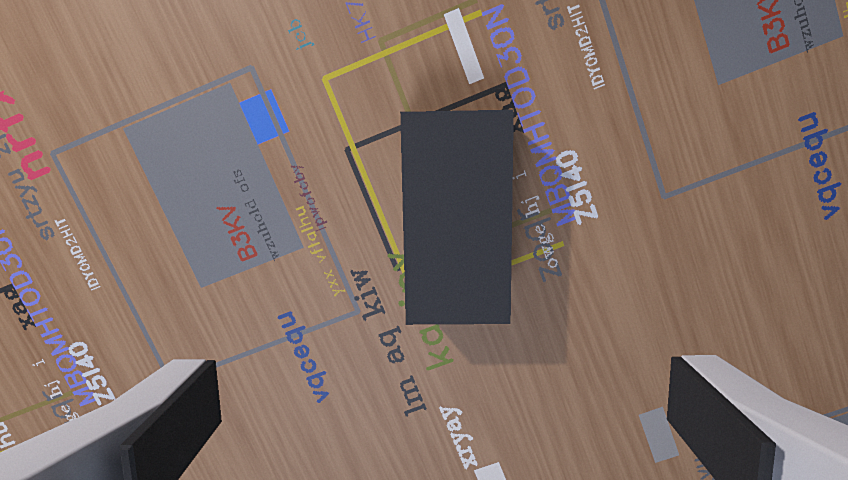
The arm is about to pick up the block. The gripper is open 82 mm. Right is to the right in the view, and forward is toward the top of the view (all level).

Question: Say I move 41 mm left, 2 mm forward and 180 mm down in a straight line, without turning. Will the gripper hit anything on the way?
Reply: Yes
